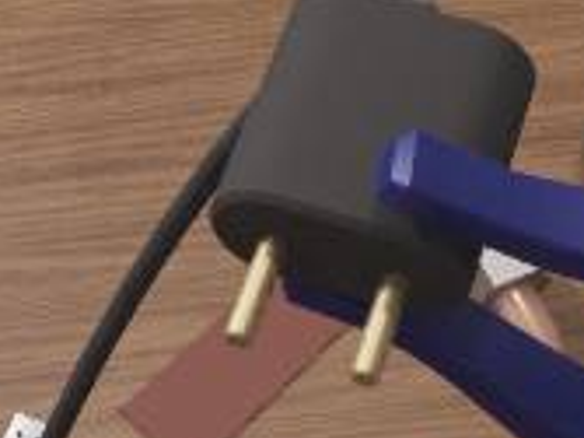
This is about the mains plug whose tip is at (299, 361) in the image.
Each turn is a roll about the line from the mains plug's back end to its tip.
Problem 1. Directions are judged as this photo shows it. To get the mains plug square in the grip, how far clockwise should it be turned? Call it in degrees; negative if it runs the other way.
23.1
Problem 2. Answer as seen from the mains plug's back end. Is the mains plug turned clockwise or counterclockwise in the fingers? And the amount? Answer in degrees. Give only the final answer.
clockwise, 23.1 degrees
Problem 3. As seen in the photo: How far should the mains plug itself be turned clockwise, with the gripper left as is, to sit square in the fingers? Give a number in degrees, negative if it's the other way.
23.1
